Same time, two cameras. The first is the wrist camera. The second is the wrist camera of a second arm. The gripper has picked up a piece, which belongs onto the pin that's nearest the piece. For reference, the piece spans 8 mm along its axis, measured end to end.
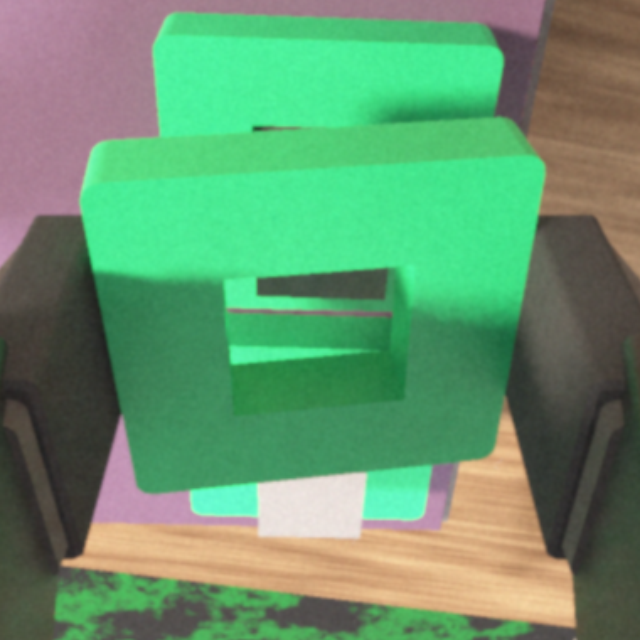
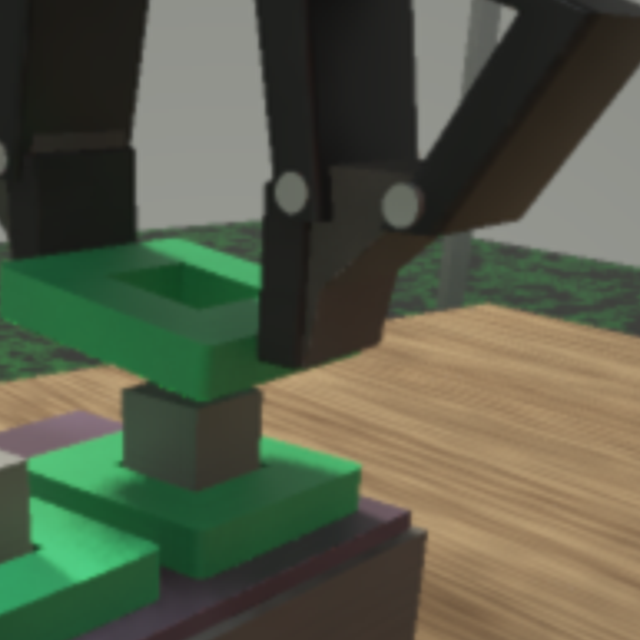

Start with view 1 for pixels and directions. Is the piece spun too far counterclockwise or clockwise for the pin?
Counterclockwise
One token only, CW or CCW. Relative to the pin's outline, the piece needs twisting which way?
CW
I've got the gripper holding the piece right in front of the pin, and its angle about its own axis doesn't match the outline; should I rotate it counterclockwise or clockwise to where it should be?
Rotate it 2° clockwise.
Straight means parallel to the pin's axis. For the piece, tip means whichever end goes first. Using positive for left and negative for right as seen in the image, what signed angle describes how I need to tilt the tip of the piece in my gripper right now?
-7°
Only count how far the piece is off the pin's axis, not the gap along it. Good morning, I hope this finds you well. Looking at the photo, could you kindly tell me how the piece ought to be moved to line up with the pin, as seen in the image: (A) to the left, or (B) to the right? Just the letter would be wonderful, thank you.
B
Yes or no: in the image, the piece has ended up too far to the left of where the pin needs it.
Yes
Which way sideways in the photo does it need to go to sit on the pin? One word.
right
